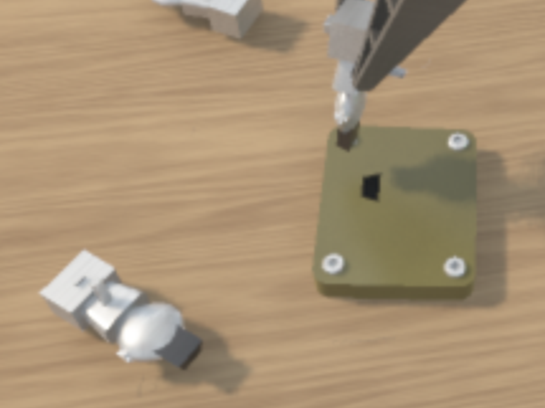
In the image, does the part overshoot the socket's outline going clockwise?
Yes.

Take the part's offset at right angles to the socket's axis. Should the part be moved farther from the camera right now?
No

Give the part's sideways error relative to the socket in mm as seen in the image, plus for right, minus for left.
-5.3 mm

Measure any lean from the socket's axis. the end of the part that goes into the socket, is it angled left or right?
left

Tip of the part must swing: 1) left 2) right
2

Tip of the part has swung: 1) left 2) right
1

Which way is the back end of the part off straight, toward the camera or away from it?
Away from the camera, by 15°.

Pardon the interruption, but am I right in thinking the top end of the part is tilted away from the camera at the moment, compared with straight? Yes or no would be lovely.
Yes

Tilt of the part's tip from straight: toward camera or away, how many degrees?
Toward, 15°
